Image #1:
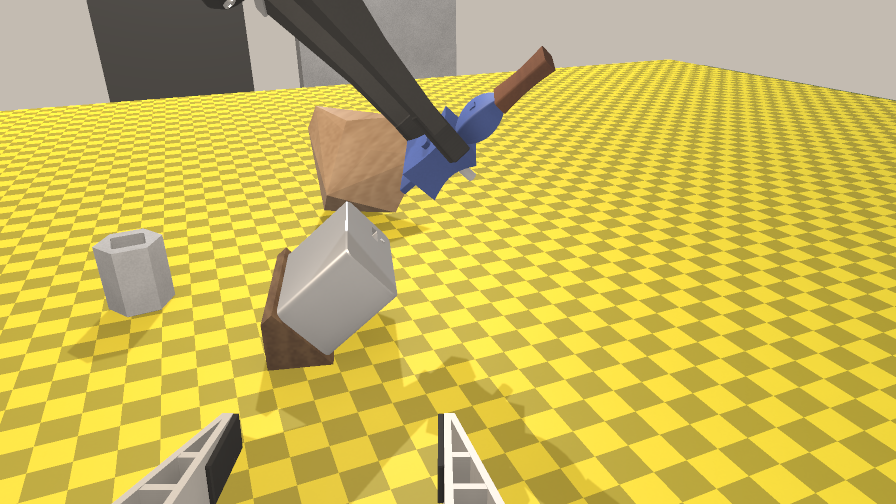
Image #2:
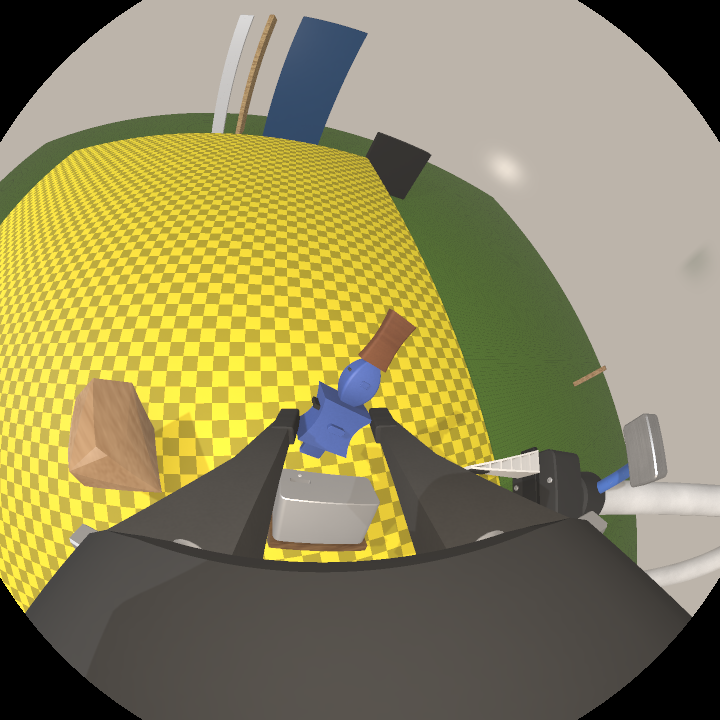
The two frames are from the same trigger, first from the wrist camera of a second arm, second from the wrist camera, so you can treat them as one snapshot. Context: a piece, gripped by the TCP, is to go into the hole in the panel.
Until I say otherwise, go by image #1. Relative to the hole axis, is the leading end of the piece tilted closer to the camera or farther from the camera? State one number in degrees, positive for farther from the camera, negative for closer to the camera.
18
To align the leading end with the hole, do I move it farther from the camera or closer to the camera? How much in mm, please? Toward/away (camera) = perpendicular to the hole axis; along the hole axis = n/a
1.8 mm farther
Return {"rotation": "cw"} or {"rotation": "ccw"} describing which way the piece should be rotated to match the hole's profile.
{"rotation": "cw"}
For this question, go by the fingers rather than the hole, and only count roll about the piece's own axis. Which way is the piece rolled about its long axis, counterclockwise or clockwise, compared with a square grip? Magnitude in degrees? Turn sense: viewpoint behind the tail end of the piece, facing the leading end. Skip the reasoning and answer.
13° counterclockwise
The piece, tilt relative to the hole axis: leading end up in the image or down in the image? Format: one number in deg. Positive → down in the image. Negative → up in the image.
-1
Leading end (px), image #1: (403,185)
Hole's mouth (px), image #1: (374,234)
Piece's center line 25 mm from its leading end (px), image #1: (446,147)
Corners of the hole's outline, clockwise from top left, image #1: (371,226), (376,231), (378,242), (372,237)
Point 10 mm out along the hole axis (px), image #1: (392,218)
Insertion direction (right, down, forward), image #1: [-0.74, 0.65, 0.16]
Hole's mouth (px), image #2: (300,480)
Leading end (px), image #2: (309,453)
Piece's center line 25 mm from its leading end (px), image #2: (336,414)
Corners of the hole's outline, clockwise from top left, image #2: (289,477), (310,480), (310,483), (290,481)
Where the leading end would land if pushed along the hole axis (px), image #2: (300,489)
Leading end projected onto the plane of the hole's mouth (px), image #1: (362,222)
